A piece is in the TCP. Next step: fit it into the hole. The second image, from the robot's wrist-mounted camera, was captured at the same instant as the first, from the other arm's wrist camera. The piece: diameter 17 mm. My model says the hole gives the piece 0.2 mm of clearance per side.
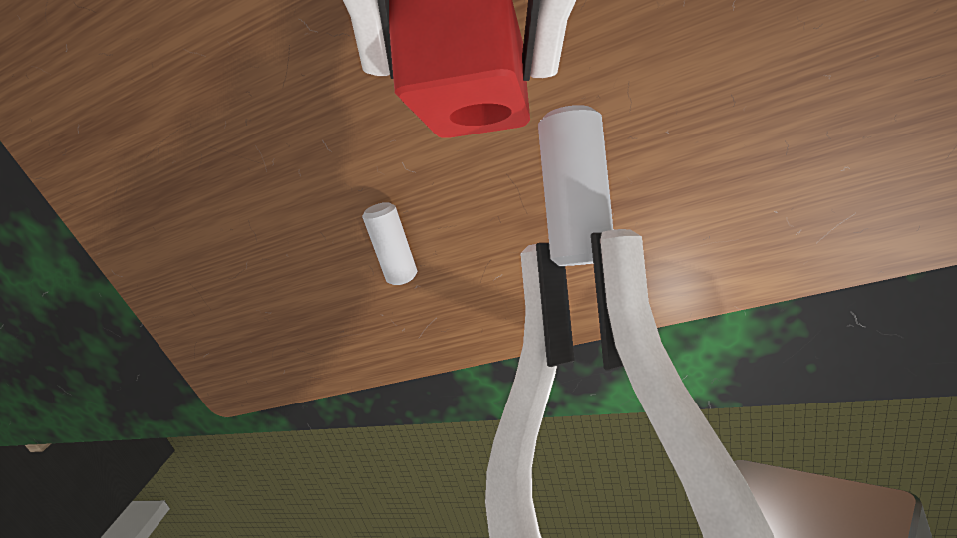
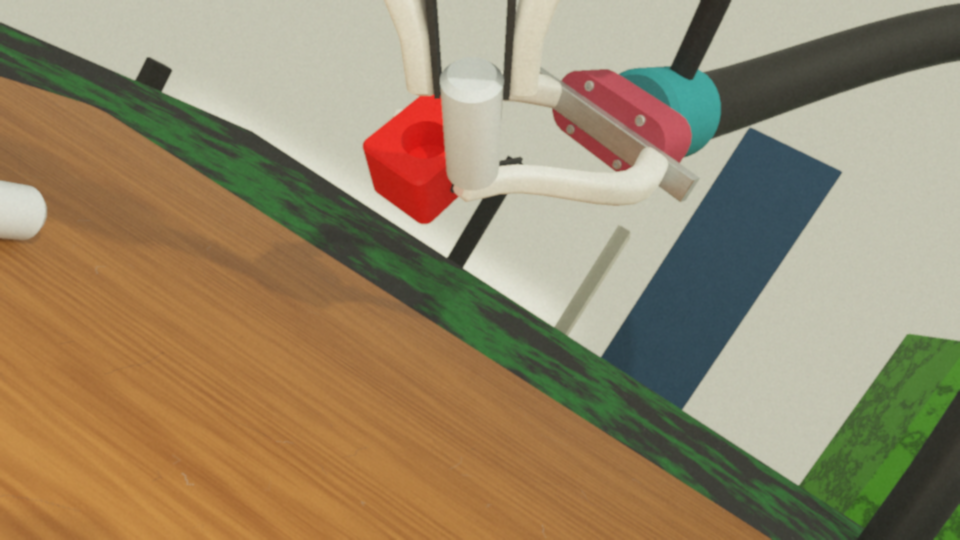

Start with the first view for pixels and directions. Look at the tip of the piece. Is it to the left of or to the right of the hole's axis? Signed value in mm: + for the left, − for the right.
-23.9
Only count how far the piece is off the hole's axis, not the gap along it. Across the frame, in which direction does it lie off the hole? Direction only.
right
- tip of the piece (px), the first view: (568, 113)
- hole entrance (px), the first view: (480, 115)
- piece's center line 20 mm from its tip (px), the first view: (576, 186)
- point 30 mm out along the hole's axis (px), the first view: (490, 223)
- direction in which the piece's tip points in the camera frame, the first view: [-0.09, -0.99, 0.05]
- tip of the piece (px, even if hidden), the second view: (472, 173)
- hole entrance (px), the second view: (425, 139)
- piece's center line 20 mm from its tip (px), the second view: (472, 130)
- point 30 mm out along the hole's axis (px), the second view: (417, 69)
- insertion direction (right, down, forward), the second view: [-0.01, 0.48, 0.87]
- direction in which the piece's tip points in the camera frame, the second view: [-0.01, 0.48, 0.87]
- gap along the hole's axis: 2.5 mm
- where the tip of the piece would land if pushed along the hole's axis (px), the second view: (472, 178)
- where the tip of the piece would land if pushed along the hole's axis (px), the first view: (568, 104)
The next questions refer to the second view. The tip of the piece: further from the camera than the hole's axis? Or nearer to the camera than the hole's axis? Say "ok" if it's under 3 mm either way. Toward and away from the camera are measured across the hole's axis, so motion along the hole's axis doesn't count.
nearer
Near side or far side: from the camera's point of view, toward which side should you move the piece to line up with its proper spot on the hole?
Far side
